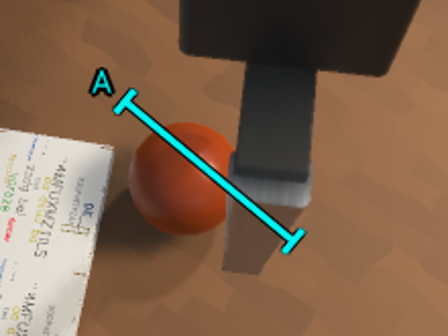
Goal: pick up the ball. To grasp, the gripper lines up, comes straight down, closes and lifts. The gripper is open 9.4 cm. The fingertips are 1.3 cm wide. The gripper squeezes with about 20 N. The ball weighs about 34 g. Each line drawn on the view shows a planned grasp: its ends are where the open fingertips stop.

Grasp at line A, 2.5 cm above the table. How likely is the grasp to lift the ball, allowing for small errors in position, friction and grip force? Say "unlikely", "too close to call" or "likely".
likely
